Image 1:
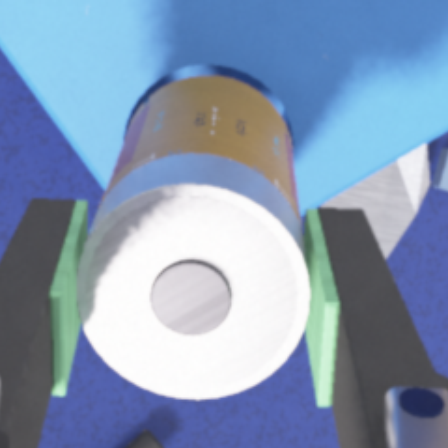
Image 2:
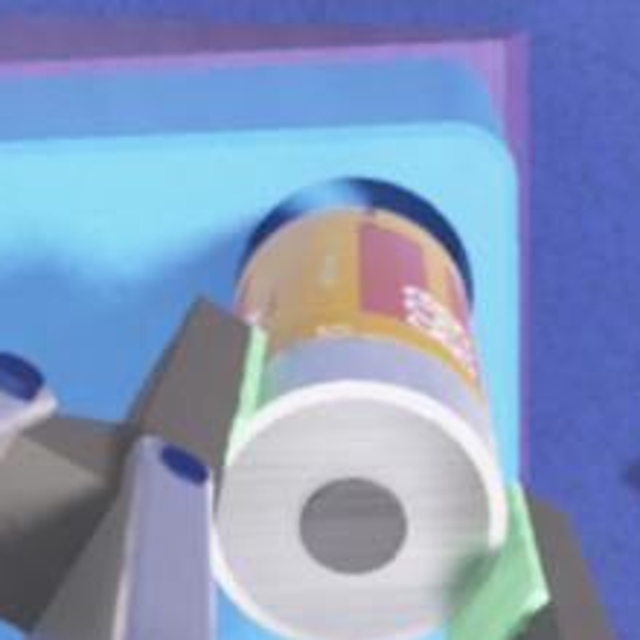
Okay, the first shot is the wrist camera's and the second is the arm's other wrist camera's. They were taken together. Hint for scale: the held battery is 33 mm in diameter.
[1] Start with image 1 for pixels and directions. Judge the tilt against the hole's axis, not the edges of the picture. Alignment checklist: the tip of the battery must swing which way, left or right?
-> left
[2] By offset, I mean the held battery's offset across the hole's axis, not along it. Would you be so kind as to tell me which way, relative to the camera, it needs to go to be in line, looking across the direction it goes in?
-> Away from the camera
